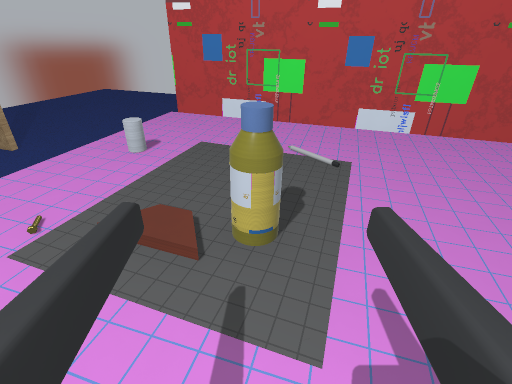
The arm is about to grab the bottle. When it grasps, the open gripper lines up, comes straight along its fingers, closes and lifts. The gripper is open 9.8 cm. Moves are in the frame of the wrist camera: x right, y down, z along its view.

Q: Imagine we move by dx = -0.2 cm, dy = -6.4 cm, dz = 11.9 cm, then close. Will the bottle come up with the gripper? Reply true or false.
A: false
